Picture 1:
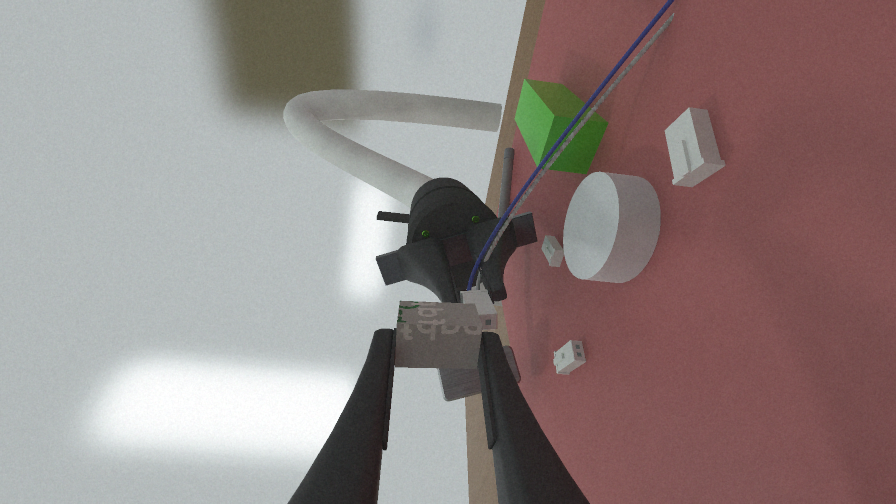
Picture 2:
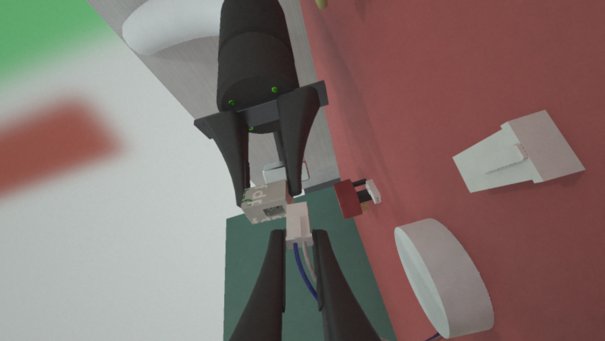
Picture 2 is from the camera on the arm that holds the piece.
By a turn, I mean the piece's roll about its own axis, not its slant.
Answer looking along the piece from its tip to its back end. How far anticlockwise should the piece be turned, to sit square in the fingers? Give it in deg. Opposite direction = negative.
13

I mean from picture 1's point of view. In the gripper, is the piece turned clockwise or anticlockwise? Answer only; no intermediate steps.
clockwise

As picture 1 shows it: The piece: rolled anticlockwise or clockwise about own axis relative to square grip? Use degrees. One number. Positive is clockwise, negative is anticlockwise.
13

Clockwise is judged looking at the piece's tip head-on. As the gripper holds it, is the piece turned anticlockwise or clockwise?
clockwise

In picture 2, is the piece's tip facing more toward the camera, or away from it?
away
